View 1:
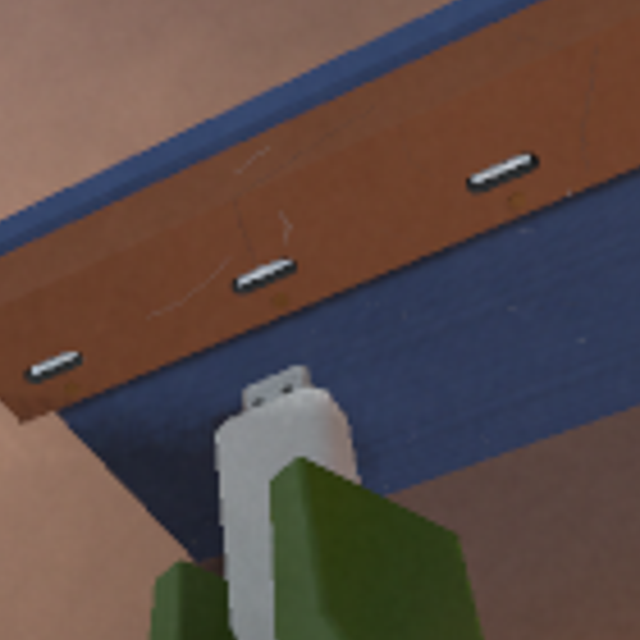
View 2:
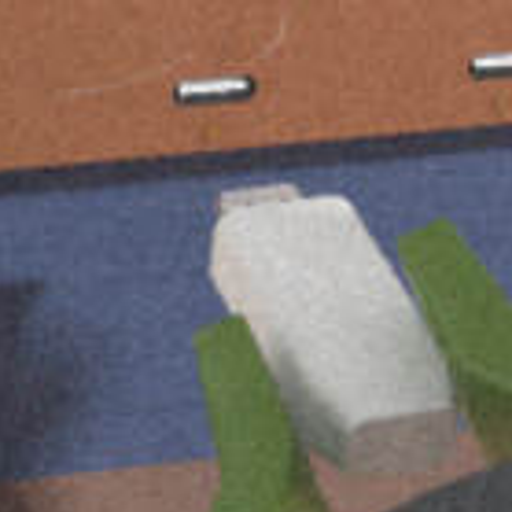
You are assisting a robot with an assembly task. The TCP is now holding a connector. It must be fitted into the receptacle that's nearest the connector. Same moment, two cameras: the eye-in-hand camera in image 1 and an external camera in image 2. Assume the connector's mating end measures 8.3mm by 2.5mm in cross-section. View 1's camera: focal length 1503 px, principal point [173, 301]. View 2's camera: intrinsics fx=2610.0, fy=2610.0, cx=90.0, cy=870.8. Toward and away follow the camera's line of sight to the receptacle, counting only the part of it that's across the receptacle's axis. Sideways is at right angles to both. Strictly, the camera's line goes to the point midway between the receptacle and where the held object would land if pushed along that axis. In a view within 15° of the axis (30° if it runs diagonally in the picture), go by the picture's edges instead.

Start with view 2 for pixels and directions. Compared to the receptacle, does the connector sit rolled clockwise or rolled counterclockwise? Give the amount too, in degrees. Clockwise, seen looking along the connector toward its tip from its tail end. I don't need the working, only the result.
clockwise, 1°

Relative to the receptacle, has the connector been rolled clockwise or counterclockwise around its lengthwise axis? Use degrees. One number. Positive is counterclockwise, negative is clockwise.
-1

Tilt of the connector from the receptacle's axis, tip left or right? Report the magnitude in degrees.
left, 4°

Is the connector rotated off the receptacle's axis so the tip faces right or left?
left

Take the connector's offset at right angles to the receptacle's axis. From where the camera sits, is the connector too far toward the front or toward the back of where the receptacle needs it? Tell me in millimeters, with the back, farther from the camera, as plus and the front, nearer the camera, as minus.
+1.8 mm

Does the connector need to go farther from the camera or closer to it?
Closer to the camera, by 1.8 mm.

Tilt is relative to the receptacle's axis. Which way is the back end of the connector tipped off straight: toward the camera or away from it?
The back end is tipped away from the camera.

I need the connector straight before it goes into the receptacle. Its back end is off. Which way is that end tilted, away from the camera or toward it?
Away from the camera.

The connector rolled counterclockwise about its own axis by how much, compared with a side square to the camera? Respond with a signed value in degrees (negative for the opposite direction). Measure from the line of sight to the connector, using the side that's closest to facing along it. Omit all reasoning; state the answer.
-31

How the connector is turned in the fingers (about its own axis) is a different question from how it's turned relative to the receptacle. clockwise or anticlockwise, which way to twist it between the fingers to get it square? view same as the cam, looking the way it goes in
anticlockwise
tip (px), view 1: [275, 382]
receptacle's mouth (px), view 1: [263, 276]
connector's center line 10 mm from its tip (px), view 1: [283, 446]
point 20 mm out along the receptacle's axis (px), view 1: [266, 397]
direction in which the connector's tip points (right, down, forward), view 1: [-0.04, -0.64, 0.77]
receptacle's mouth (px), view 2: [214, 91]
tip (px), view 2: [254, 198]
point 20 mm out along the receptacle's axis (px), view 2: [265, 203]
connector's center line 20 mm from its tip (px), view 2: [326, 318]
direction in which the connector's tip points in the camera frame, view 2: [-0.28, -0.71, 0.65]
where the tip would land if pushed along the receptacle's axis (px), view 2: [214, 108]
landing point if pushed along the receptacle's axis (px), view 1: [272, 286]

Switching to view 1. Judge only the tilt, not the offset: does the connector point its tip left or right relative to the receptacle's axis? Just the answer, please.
left

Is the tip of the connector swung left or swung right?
It's swung left.

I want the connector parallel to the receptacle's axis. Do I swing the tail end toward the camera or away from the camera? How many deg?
away, 2°
